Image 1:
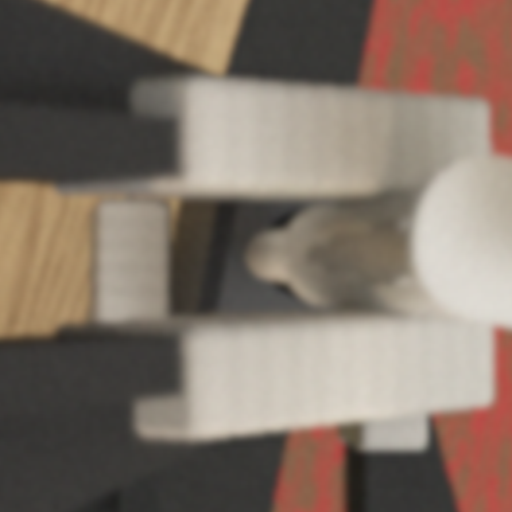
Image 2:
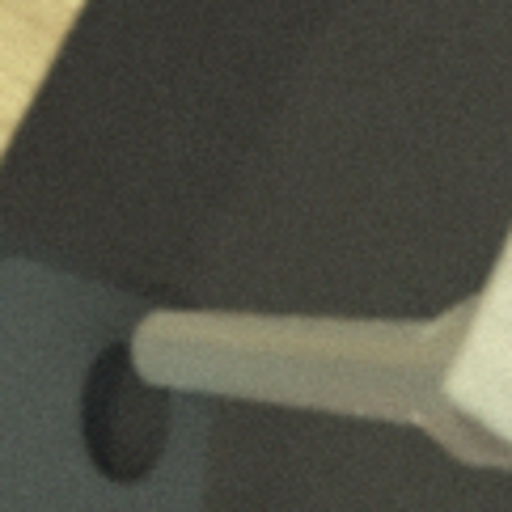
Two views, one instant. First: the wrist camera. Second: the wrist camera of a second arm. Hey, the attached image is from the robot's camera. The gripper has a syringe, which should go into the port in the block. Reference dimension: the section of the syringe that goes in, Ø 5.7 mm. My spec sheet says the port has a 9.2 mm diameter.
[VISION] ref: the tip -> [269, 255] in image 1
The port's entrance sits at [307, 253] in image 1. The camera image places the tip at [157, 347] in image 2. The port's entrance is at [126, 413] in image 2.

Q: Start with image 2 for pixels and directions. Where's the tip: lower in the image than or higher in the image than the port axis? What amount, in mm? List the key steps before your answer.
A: Tip at [157, 347], port at [126, 413]
Gap along the axis ≈ 2.8 mm
Pushed straight in, it lands at [122, 348]
Its miss has a component of 65.0 px toward the top of the picture
Scale that way ≈ 15.65 px/mm
Offset = 65.0 / 15.65 = 4.2 mm
So: Higher, 4.2 mm

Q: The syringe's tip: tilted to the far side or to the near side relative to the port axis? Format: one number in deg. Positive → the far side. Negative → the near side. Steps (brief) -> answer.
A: Tip at [157, 347]
10 mm back along its center line: [283, 360]
If it were straight, that would be at [287, 345]
The difference has a component of 4.1 px to the near side
At about 9.51 px/mm, that's 4.1 / 9.51 = 0.4 mm
Its tail end leans asin(0.4 / 10) = 2° that way, so its tip points to the far side
So: 2

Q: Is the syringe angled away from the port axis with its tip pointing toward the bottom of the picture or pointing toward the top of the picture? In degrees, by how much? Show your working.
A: Tip at [157, 347]
10 mm back along its center line: [283, 360]
If it were straight, that would be at [287, 345]
The difference has a component of 15.0 px toward the bottom of the picture
At about 16.66 px/mm, that's 15.0 / 16.66 = 0.9 mm
Its tail end leans asin(0.9 / 10) = 5° that way, so its tip points toward the top of the picture
So: Up, 5°
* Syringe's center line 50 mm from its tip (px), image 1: [429, 253]
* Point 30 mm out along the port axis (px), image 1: [365, 237]
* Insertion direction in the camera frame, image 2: [-0.83, 0.00, 0.56]
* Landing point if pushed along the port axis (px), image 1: [265, 256]
